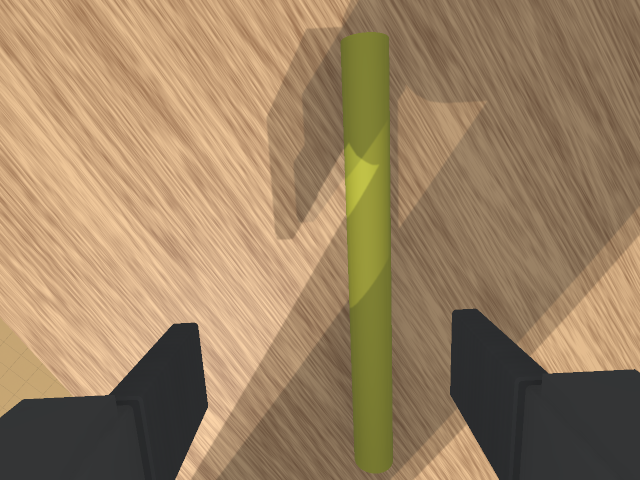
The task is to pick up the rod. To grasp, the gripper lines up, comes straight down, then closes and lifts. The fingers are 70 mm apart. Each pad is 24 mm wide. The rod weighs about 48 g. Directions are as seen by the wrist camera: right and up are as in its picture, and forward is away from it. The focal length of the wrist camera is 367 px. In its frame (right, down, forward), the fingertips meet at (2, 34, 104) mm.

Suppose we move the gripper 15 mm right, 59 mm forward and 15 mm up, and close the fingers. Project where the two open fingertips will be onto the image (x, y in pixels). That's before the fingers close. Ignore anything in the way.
(279, 287) and (436, 279)

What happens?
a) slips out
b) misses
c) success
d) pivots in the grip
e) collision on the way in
c

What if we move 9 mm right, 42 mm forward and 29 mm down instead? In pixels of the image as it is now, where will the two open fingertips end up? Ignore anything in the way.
(258, 403) and (434, 394)

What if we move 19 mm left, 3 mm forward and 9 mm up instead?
(142, 332) and (383, 320)

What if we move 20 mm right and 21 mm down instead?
(275, 441) and (522, 429)

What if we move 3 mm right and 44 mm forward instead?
(245, 328) and (418, 319)
